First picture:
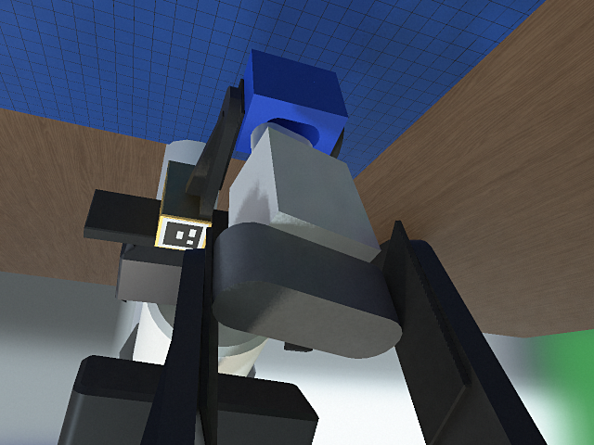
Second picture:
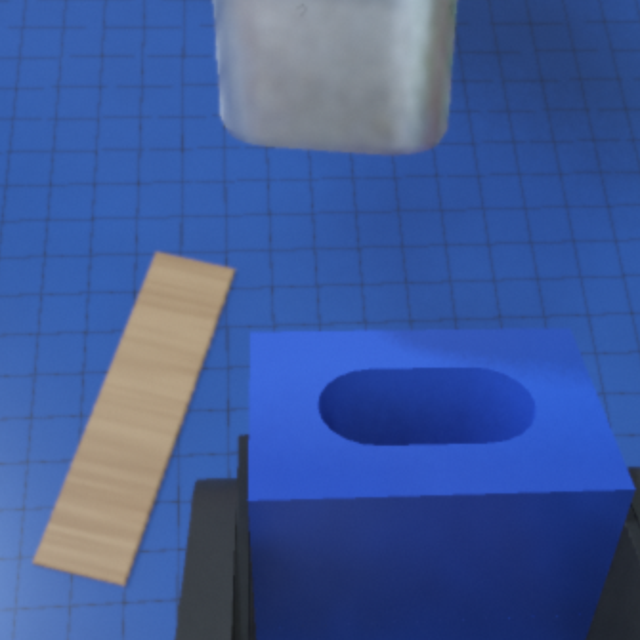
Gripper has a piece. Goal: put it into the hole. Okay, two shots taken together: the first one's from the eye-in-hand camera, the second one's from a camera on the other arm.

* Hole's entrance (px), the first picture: (291, 134)
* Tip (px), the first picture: (282, 143)
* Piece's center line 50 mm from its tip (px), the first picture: (310, 304)
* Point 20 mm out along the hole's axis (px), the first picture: (297, 181)
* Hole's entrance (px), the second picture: (427, 404)
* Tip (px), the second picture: (334, 132)
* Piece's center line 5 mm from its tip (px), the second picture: (334, 60)
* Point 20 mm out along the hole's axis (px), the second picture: (453, 169)
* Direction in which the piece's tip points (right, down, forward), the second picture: [-0.03, 0.80, 0.59]
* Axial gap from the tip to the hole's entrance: 0.018 m
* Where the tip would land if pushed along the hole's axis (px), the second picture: (330, 335)
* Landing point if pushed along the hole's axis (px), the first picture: (277, 101)
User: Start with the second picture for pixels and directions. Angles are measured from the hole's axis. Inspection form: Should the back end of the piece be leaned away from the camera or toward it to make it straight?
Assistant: The back end should be leaned 6° toward the camera.
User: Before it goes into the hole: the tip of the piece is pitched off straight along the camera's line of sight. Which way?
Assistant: Toward the lens
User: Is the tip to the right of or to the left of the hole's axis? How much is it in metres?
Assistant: Left, 0.008 m
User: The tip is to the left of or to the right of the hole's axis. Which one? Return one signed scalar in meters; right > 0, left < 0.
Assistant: -0.008
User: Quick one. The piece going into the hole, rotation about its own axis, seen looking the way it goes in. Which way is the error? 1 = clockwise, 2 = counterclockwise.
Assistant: 1
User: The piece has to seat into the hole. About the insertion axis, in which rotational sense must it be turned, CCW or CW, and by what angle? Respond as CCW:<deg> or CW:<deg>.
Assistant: CCW:13
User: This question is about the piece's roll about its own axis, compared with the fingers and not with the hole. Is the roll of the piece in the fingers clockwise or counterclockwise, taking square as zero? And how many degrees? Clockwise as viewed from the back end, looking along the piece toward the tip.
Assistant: Clockwise, 28 degrees
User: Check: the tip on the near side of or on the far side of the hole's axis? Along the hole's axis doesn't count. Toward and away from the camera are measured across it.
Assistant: Far side
